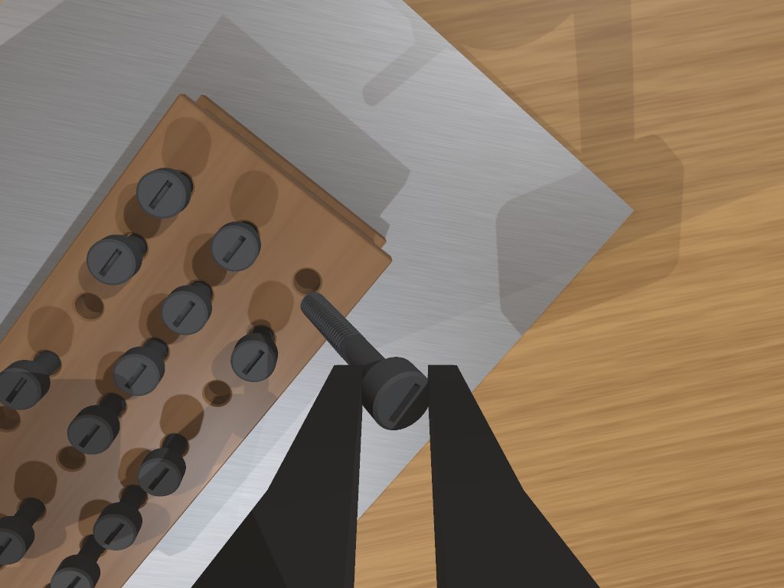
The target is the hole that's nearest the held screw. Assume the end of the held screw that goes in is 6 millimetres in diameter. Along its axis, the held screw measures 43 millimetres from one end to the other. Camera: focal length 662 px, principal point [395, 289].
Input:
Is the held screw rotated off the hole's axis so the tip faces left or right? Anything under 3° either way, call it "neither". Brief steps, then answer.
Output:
Tip at [312, 303]
30 mm back along its center line: [370, 366]
If it were straight, that would be at [305, 352]
The difference has a component of 64.9 px right
At about 5.52 px/mm, that's 64.9 / 5.52 = 11.8 mm
Its tail end leans asin(11.8 / 30) = 23° that way, so its tip points left
Answer: left

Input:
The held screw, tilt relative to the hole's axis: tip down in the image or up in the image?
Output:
up

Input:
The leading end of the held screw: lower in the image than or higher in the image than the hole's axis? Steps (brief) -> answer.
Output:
Tip at [312, 303], hole at [306, 282]
Gap along the axis ≈ 33.9 mm
Pushed straight in, it lands at [318, 267]
Its miss has a component of 14.7 px up in the image
Scale that way ≈ 3.57 px/mm
Offset = 14.7 / 3.57 = 4.1 mm
Answer: higher

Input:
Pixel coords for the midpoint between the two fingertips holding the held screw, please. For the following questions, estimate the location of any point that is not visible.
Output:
[395, 374]

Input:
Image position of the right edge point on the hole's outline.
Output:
[320, 281]

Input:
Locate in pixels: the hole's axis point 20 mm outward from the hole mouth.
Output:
[302, 303]

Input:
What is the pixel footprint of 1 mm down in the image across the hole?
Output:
3.5

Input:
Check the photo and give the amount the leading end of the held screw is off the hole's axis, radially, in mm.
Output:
5.2
